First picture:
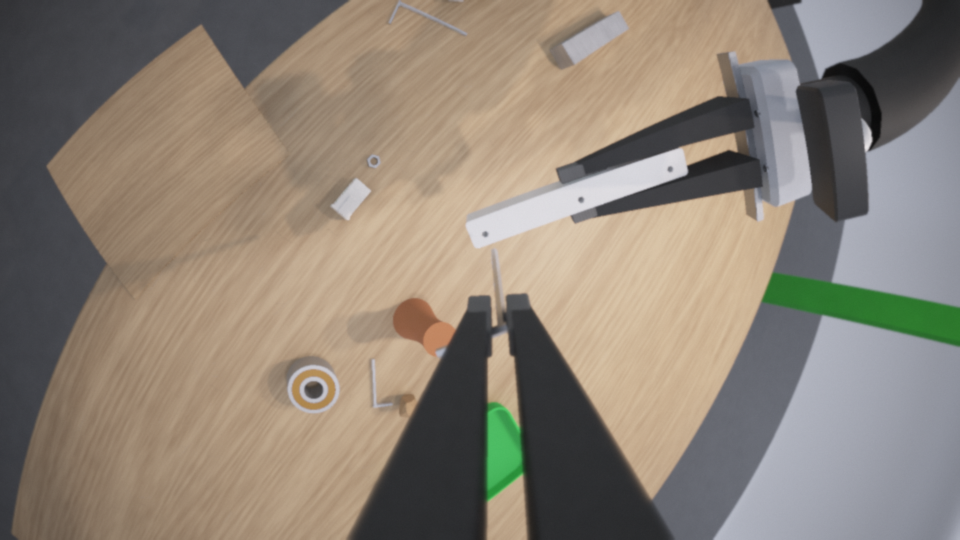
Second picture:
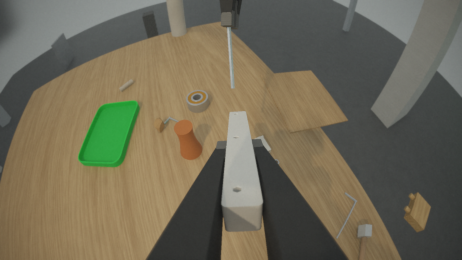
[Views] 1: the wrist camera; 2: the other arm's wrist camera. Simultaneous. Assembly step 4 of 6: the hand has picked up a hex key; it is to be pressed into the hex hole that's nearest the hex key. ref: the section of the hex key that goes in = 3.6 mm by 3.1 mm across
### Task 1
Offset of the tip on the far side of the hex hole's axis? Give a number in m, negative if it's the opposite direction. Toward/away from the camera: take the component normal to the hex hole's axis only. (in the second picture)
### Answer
-0.004

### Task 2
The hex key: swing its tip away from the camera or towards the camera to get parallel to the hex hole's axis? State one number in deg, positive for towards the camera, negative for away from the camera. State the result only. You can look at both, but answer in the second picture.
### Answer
0

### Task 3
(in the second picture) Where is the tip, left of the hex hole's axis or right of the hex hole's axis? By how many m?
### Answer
left, 0.001 m

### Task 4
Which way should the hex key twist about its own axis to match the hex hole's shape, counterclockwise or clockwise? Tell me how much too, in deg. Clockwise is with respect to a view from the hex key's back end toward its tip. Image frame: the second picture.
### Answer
Can't tell exactly from this view: somewhere between 29 degrees clockwise and 9 degrees counterclockwise. I'd look again from closer, or from another side.
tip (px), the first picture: (494,251)
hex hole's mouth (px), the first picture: (484,234)
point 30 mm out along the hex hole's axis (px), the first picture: (486,255)
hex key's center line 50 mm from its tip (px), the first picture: (499,300)
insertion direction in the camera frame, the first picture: [-0.01, -0.41, 0.91]
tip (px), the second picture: (232,88)
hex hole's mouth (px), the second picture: (235,113)
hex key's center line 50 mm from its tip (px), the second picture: (229,33)
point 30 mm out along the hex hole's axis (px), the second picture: (233,83)
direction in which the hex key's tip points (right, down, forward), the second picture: [0.06, 0.93, 0.36]
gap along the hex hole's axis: 0.026 m
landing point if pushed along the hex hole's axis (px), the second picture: (234,115)
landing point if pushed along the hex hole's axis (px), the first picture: (492,234)
